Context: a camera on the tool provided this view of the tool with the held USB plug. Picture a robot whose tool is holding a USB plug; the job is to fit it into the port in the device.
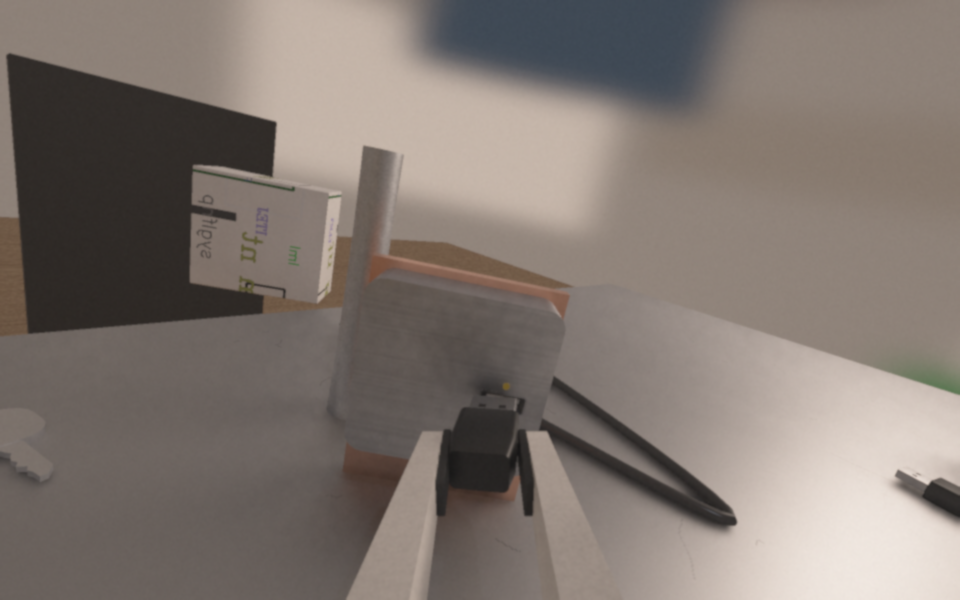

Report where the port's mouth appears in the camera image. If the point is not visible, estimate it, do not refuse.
x=502, y=403
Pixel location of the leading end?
x=494, y=403
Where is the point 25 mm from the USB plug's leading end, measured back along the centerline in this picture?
x=482, y=457
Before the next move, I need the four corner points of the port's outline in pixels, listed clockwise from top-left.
x=482, y=390, x=525, y=398, x=521, y=415, x=478, y=407
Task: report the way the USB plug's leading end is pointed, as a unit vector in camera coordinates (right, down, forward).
[0.13, -0.23, 0.97]
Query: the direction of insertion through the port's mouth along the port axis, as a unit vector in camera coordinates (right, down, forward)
[0.00, -0.26, 0.97]
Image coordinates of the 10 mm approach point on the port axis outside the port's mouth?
x=503, y=421
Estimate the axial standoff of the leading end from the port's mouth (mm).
4 mm
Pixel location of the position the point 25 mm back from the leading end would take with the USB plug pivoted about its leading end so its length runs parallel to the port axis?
x=497, y=461
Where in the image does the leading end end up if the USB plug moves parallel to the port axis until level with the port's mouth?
x=494, y=396
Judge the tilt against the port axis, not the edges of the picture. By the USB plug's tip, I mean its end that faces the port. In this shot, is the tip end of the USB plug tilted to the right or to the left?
It's tilted to the right.
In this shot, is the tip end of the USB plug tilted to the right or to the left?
It's tilted to the right.
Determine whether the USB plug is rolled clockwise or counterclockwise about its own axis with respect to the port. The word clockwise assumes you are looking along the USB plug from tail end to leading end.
counterclockwise
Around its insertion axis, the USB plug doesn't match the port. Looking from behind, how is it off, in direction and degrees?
Counter-clockwise by 12°
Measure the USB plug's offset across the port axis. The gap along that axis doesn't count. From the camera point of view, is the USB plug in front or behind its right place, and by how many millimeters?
In front, 2 mm
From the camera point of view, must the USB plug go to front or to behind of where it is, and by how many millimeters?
To behind, 2 mm
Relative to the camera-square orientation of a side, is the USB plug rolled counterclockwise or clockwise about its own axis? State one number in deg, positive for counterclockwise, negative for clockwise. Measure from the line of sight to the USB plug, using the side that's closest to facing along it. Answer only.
11
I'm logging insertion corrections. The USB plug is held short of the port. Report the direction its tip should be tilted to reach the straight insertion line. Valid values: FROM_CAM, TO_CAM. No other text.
TO_CAM
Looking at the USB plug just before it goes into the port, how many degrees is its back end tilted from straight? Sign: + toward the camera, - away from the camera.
+2°
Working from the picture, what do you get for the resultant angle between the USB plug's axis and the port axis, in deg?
8°
